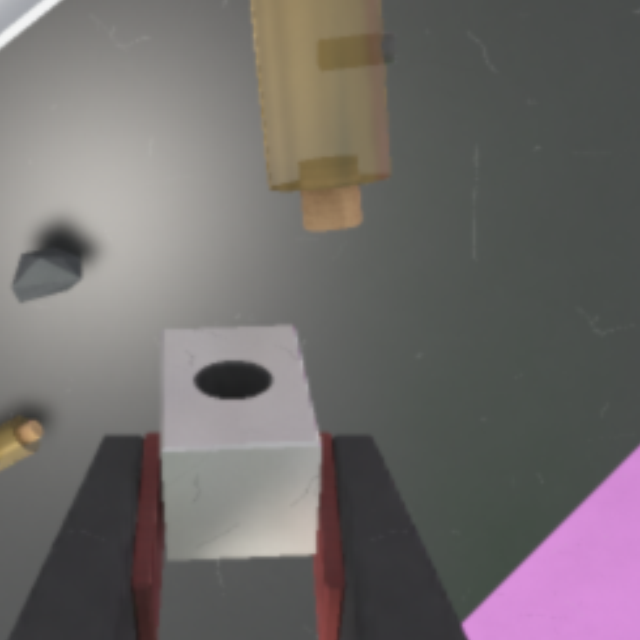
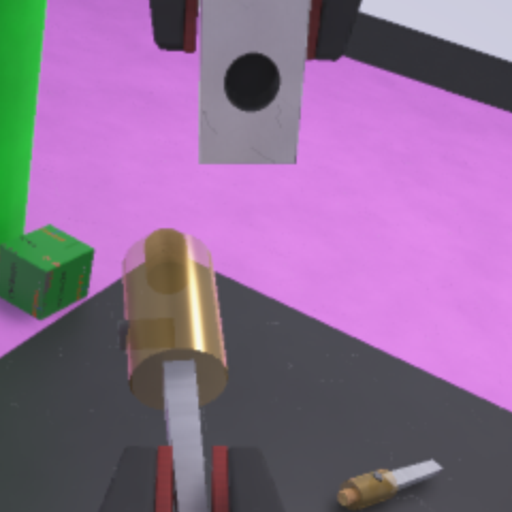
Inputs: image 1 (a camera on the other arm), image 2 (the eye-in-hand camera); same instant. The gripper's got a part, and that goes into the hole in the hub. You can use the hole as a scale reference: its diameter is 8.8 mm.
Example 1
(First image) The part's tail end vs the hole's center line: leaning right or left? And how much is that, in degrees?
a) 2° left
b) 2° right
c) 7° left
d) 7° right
c

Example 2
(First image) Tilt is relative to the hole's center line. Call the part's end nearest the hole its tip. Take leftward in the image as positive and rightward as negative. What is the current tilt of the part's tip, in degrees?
-7°

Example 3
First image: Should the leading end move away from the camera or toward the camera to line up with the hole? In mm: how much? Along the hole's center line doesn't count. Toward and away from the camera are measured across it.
toward, 26.6 mm

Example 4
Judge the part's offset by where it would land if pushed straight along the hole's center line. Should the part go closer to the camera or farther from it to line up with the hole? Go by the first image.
Closer

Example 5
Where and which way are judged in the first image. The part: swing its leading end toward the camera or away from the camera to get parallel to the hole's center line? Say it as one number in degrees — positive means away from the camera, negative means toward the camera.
14

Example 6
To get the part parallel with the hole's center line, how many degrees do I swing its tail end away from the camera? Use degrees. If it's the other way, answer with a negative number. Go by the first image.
-14

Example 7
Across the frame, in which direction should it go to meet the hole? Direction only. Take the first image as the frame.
left

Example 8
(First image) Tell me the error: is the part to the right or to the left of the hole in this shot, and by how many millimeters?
To the right, 12.5 millimeters

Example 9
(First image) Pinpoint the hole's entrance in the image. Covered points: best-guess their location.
(233, 379)

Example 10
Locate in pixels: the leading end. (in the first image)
(332, 226)

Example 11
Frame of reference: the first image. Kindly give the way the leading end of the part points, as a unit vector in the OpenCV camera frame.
[0.11, 0.92, 0.37]

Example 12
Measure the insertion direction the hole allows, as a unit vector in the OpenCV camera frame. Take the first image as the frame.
[0.01, 0.81, 0.59]

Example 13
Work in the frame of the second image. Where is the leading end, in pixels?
(165, 243)

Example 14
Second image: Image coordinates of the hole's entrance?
(252, 82)

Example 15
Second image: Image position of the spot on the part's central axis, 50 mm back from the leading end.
(187, 470)

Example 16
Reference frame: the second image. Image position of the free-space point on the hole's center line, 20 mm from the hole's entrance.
(257, 129)

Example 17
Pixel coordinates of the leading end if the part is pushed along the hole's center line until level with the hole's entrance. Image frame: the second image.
(166, 220)

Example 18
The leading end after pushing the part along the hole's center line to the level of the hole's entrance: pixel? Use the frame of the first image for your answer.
(330, 287)

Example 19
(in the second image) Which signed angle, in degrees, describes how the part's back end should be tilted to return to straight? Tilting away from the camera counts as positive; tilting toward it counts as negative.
-15°

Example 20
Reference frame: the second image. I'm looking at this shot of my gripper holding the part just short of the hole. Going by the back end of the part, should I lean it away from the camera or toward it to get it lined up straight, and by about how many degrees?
Toward the camera, 15°

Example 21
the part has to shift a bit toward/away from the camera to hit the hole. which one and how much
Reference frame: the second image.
toward, 24.6 mm
